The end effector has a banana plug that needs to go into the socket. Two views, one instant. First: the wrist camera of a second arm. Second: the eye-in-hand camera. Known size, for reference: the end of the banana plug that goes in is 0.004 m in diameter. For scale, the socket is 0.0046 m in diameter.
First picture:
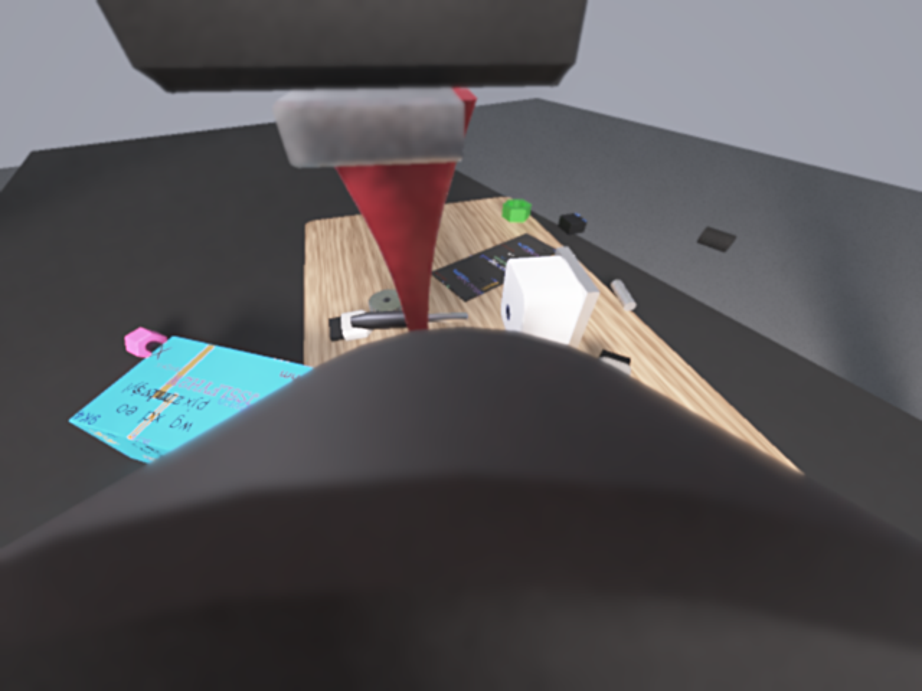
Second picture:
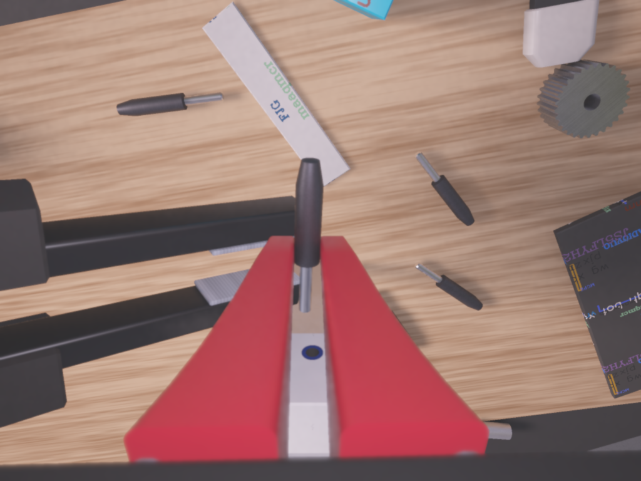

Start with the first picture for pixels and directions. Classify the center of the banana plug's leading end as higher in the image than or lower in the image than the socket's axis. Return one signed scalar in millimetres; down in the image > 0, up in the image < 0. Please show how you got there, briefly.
Tip at (467, 316), socket at (508, 312)
Gap along the axis ≈ 18.6 mm
Pushed straight in, it lands at (509, 313)
Its miss has a component of 0.9 px down in the image
Scale that way ≈ 2.28 px/mm
Offset = 0.9 / 2.28 = 0.4 mm
Final answer: 0.4
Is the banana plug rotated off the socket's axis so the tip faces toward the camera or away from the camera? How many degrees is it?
toward, 1°
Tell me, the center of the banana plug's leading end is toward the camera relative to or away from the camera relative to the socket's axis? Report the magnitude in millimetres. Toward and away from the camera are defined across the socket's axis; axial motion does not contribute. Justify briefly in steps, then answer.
The first picture: tip at (467, 316), socket at (508, 312)
The second picture: tip at (304, 310), socket at (312, 352)
Let g be the gap along the axis, d the offset away from the first picture's camera, and s the offset downward in the first picture
s ≈ 0.4 mm
In the first picture it looks 17.3 mm out along the axis: 0.97 g + 0.25 d = 17.3
In the second picture it looks -2.3 mm across the axis (right is positive): 0.75 d - 0.66 s = -2.3
Solving: g = 18.5 mm, d = -2.7 mm
Final answer: toward, 2.7 mm
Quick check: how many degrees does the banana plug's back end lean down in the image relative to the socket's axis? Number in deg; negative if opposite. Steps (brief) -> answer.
Tip at (467, 316)
30 mm back along its center line: (397, 319)
If it were straight, that would be at (397, 322)
The difference has a component of 2.7 px up in the image
At about 2.38 px/mm, that's 2.7 / 2.38 = 1.1 mm
Its back end leans asin(1.1 / 30) = 2° that way, so its tip points down in the image
Final answer: -2
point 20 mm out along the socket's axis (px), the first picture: (463, 316)
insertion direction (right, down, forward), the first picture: [0.99, -0.09, 0.10]
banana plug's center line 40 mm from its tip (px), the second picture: (309, 191)
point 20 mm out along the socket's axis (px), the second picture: (312, 303)
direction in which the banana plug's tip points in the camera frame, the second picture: [-0.05, 0.88, 0.47]
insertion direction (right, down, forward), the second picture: [-0.01, 0.89, 0.46]
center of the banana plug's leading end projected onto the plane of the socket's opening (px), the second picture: (305, 355)
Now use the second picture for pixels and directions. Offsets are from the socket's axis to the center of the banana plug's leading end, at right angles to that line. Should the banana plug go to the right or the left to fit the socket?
It should go to the right.
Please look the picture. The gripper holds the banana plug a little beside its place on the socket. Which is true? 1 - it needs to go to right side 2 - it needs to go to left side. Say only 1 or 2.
1
